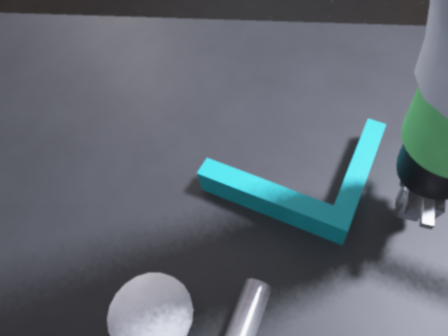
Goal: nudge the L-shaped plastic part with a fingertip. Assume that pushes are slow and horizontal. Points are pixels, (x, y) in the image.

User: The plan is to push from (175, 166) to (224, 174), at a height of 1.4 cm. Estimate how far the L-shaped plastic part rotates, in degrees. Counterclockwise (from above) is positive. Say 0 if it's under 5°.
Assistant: 0
